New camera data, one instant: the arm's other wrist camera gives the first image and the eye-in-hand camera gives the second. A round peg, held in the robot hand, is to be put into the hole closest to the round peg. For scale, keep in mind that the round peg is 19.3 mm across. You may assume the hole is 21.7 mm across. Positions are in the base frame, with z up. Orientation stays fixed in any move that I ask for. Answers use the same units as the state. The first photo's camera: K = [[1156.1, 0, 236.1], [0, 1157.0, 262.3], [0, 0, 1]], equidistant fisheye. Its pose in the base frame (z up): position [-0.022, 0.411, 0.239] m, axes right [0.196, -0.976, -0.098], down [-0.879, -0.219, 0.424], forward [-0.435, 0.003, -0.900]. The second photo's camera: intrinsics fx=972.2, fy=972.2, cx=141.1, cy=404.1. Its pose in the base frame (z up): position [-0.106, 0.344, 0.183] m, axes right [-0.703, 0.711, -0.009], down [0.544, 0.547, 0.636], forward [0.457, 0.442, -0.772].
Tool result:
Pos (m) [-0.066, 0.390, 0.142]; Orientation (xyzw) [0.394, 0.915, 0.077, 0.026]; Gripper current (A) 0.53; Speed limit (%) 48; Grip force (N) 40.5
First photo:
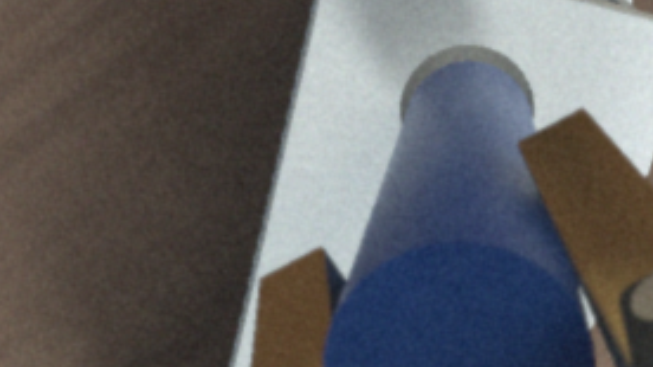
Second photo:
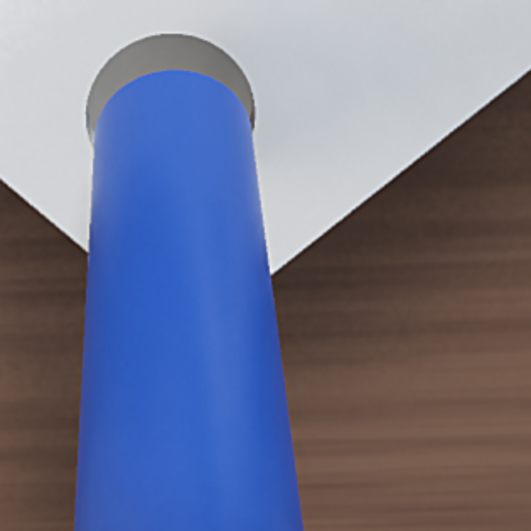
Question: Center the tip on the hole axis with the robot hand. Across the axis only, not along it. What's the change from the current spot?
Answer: [0.000, 0.000, 0.000]
